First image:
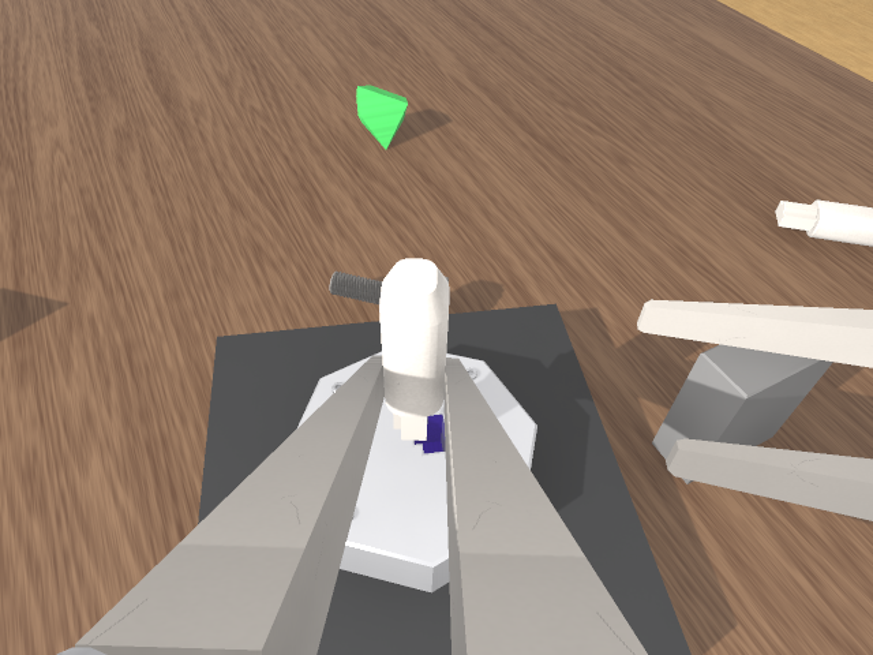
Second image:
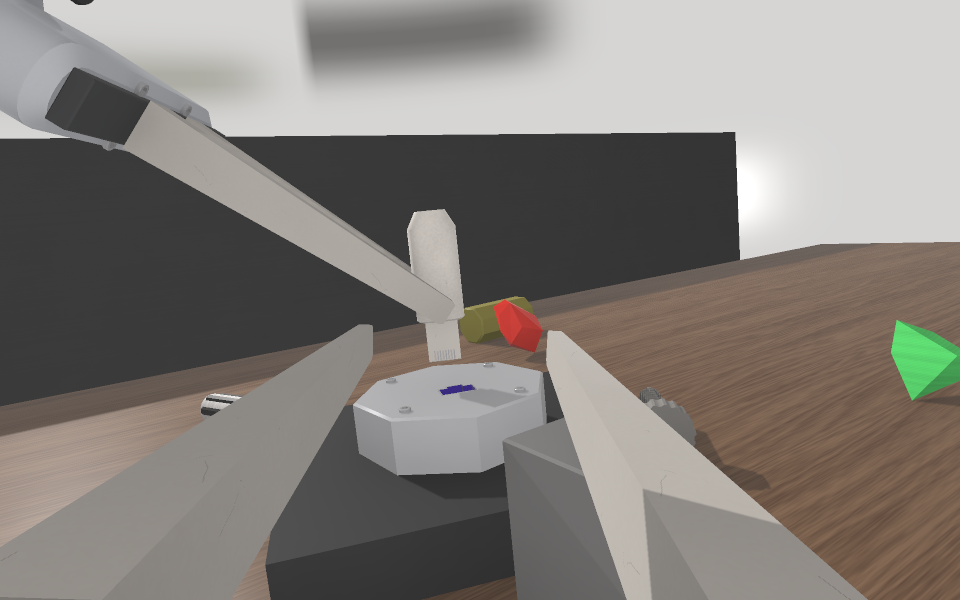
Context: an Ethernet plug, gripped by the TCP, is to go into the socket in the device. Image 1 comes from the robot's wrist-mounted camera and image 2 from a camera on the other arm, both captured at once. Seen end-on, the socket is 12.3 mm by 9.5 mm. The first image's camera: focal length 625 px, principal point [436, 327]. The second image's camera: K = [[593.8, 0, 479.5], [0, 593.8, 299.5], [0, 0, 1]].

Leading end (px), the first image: [414, 422]
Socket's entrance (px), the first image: [433, 433]
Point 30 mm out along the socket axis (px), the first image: [436, 369]
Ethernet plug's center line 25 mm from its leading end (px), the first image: [414, 364]
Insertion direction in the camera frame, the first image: [-0.03, 0.66, 0.75]
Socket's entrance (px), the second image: [457, 389]
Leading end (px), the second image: [445, 358]
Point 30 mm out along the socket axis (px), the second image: [449, 308]
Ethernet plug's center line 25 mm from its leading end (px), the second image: [438, 291]
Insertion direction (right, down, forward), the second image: [0.10, 0.99, 0.14]
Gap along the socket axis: 10.7 mm
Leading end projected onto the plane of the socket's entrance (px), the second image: [448, 386]
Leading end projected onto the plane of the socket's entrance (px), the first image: [414, 442]

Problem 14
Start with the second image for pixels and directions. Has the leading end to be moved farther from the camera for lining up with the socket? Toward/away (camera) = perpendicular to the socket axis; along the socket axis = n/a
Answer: No

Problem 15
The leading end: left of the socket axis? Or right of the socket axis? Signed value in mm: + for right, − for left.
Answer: -3.3

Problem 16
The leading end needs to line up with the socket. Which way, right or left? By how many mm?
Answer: 3.3 mm right

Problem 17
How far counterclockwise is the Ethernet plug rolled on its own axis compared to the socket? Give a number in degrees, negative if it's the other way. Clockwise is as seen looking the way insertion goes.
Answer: -10

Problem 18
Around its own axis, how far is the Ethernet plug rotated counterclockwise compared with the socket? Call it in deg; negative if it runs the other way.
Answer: -10
